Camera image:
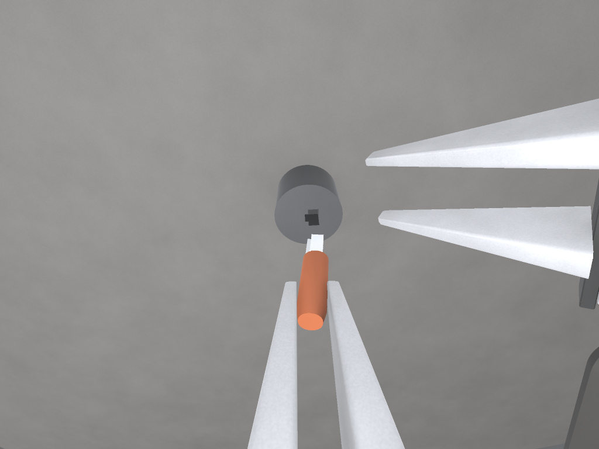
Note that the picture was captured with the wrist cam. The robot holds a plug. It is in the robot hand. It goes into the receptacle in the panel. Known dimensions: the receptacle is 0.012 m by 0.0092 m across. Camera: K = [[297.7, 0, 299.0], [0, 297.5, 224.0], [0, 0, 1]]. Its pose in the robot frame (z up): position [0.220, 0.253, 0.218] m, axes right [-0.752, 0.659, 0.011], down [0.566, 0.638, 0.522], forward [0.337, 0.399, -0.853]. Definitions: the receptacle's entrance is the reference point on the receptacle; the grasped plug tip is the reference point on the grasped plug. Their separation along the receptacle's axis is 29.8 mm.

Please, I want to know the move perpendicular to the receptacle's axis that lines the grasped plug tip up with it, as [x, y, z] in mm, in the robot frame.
[1.0, 0.4, 0.0]

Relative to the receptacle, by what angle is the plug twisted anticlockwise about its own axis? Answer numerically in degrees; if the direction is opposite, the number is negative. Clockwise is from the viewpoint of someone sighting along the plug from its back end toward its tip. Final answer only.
-3

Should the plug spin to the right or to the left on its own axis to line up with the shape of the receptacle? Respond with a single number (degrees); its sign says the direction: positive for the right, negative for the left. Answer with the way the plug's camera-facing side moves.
-3

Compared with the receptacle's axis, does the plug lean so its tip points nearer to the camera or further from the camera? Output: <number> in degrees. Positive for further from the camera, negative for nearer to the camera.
-1

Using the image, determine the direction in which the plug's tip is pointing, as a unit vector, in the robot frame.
[-0.11, 0.05, -0.99]
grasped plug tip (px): (317, 242)
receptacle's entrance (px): (313, 217)
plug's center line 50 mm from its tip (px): (311, 313)
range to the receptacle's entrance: 19.3 cm
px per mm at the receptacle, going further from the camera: 1.3
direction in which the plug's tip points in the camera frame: [0.10, -0.55, 0.83]
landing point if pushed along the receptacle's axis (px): (314, 216)
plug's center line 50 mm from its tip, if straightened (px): (324, 311)
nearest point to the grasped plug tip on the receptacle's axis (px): (316, 244)
